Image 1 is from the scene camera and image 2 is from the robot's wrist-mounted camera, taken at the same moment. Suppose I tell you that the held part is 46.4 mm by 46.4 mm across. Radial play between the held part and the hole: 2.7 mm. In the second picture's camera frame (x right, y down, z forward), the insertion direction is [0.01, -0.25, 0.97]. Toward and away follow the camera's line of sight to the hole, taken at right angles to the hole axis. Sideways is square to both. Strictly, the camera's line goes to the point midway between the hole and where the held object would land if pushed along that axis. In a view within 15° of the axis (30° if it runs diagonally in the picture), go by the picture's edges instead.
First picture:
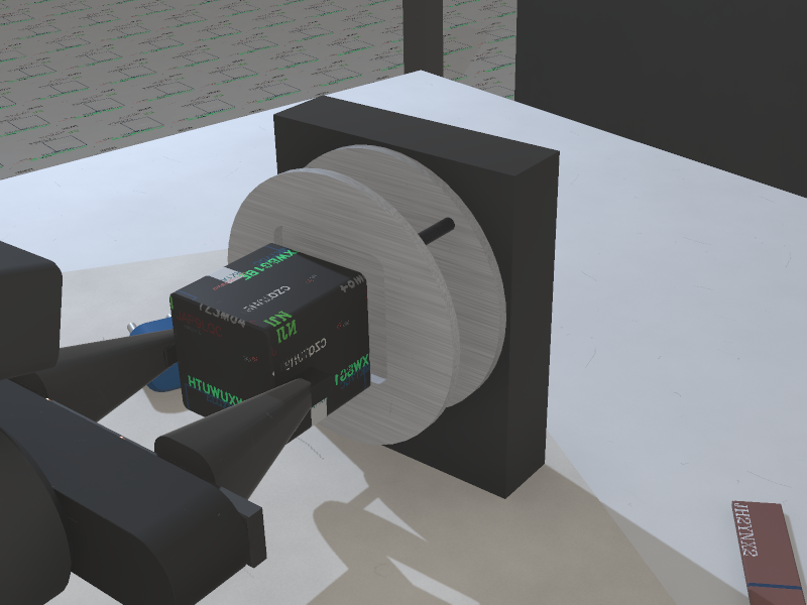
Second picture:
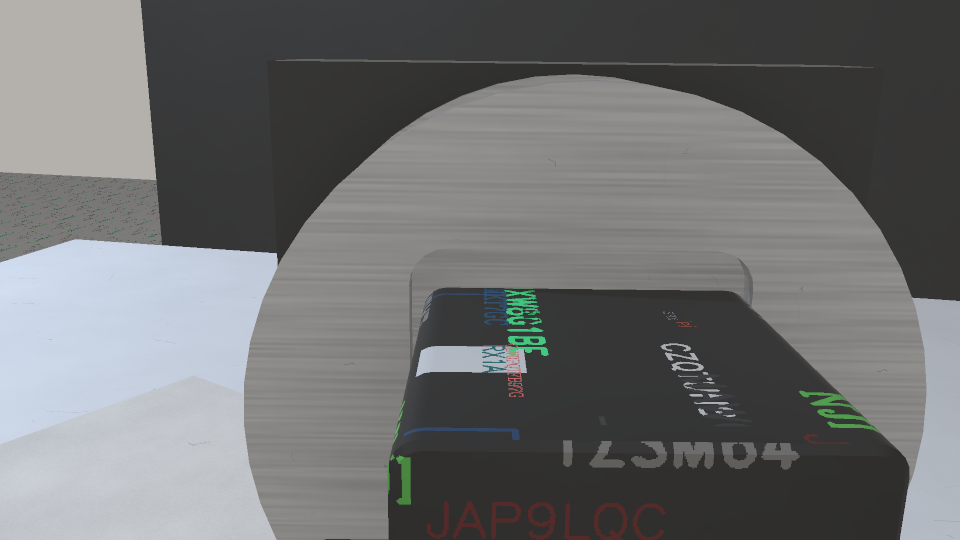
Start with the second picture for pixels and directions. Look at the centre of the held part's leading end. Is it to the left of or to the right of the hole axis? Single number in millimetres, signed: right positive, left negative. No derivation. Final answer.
-0.4
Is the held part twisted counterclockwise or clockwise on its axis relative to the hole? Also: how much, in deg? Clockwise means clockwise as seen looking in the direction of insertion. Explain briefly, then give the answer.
Across its leading end, its midline runs from (430, 433) to (727, 436)
Matched to the hole, that would run from (430, 433) to (727, 436)
So it's rolled about 0°
=> 0°
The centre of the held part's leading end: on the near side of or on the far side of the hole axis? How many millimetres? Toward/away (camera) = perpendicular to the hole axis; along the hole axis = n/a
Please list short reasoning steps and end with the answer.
The second picture: leading end at (578, 435), hole at (575, 410)
The first picture: leading end at (320, 314), hole at (329, 304)
Let g be the gap along the axis, d the offset away from the second picture's camera, and s the offset to the right in the second picture
s ≈ -0.4 mm
In the second picture it looks 3.6 mm out along the axis: 0.43 g + 0.9 d = 3.6
In the first picture it looks 4.7 mm out along the axis: 0.76 g + 0.26 d - 0.6 s = 4.7
Solving: g = 5.4 mm, d = 1.4 mm
=> 1.4 mm to the far side
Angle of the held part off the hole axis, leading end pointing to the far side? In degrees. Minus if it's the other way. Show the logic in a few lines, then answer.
Leading end at (578, 435)
20 mm back along its center line: (596, 506)
If it were straight, that would be at (595, 505)
The difference has a component of 0.8 px to the far side
At about 7.01 px/mm, that's 0.8 / 7.01 = 0.1 mm
Its rear end leans asin(0.1 / 20) = 0° that way
=> 0
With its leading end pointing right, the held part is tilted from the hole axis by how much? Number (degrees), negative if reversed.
0
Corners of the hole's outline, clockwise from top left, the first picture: (272, 222), (383, 258), (387, 388), (282, 345)
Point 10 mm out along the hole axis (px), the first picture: (311, 315)
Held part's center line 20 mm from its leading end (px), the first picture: (282, 337)
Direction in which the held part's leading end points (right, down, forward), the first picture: [0.61, -0.39, 0.69]
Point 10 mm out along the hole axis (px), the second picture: (583, 439)
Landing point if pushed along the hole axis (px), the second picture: (575, 419)
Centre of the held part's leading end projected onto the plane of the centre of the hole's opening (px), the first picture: (329, 308)
